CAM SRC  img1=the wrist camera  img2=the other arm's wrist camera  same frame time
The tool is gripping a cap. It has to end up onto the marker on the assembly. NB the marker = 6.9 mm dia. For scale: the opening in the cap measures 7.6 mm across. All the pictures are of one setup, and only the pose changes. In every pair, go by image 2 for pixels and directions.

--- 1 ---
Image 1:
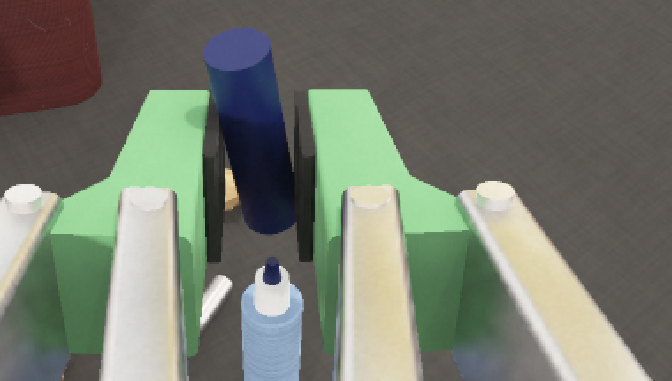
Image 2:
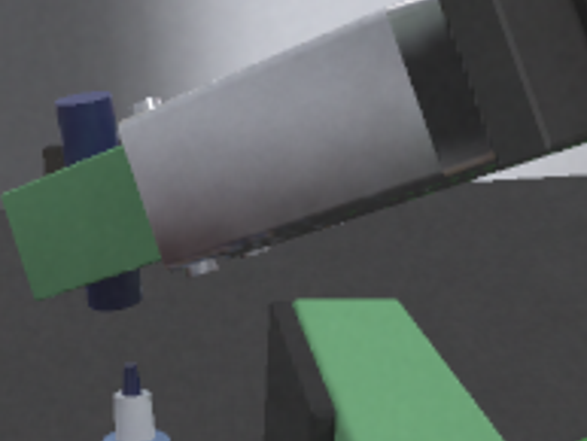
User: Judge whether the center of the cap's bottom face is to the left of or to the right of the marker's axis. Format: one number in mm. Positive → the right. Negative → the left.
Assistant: -1.7

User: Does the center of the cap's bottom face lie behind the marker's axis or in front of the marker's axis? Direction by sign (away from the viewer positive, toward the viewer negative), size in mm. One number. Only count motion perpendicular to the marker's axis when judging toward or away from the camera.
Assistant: +1.1

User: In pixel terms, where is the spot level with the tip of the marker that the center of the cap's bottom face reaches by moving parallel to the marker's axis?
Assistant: (120, 363)

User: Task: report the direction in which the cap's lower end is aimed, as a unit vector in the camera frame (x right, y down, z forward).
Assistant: [0.16, 0.97, 0.20]

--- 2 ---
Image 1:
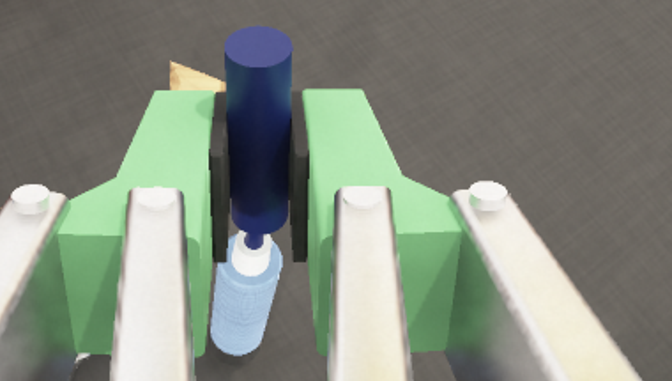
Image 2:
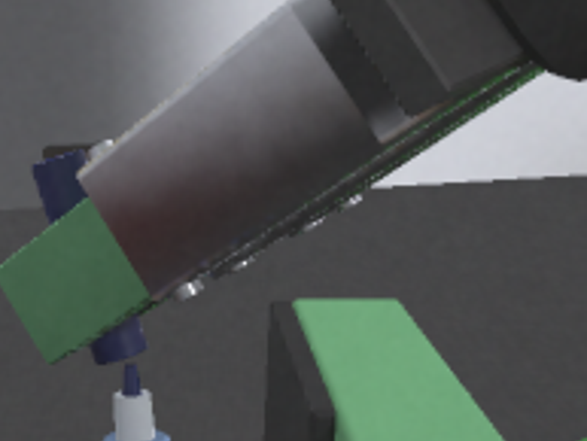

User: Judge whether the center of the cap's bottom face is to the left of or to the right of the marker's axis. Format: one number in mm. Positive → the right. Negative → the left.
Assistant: -1.3

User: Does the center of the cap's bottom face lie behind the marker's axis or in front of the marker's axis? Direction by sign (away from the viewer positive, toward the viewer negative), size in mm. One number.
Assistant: +1.5

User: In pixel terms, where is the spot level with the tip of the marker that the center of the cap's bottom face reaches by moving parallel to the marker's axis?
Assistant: (122, 363)

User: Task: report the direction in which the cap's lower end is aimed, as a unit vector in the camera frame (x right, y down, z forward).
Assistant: [0.31, 0.95, 0.02]
